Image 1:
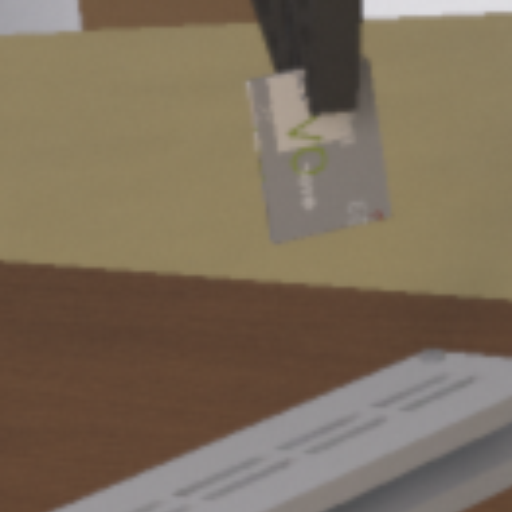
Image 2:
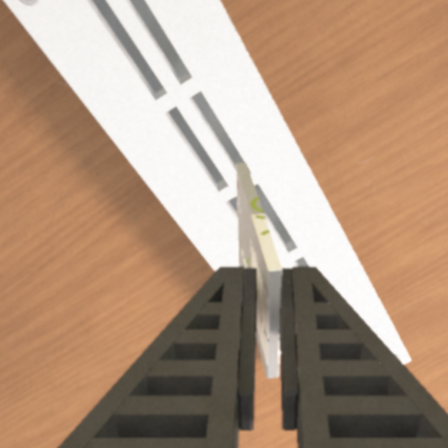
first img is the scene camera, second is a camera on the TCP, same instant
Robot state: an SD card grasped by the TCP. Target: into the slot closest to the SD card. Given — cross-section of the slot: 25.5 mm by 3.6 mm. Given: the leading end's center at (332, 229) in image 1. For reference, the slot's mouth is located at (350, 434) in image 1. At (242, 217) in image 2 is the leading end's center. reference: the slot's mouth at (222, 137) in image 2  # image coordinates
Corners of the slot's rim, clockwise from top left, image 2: (188, 98), (201, 90), (252, 172), (240, 179)
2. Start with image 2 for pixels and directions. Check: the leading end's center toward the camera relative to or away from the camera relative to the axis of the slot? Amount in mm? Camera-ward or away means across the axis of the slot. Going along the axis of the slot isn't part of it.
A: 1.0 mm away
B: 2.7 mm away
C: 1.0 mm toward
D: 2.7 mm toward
C
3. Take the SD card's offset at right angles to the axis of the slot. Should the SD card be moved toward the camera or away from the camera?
away from the camera
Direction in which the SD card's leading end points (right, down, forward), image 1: [0.10, 0.96, 0.27]
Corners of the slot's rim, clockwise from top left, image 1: (300, 452), (385, 414), (399, 416), (315, 454)
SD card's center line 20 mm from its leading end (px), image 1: (317, 129)
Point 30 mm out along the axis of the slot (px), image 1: (334, 285)
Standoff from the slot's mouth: 40.8 mm
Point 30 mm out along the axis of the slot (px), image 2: (237, 195)
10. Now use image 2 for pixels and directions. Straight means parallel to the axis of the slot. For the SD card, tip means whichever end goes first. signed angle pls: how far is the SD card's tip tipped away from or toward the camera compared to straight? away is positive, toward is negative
-3°
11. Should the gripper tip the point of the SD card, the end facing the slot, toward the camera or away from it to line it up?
Away from it
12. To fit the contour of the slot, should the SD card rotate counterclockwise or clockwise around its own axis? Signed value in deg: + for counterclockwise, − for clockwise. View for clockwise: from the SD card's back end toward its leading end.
28
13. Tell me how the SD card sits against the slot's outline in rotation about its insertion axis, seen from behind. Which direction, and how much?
Clockwise, 28 degrees
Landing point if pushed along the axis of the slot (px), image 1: (354, 432)
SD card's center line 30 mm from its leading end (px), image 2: (271, 320)
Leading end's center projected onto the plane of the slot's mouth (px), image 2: (220, 134)
